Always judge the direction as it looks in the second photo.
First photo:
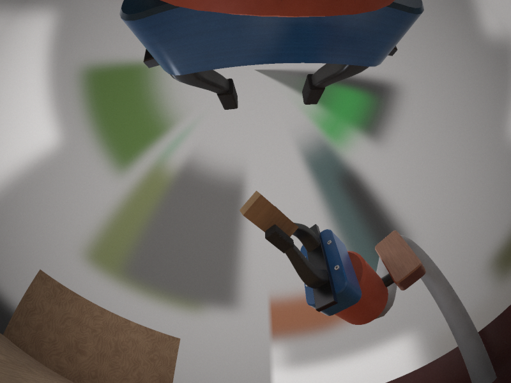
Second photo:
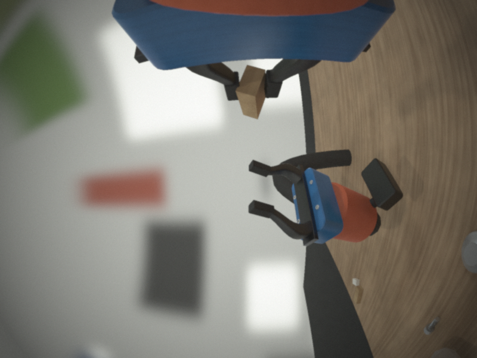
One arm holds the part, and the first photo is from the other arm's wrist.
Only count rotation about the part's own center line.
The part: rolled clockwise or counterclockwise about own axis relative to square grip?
clockwise
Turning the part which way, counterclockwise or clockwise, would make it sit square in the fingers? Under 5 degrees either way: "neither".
counterclockwise
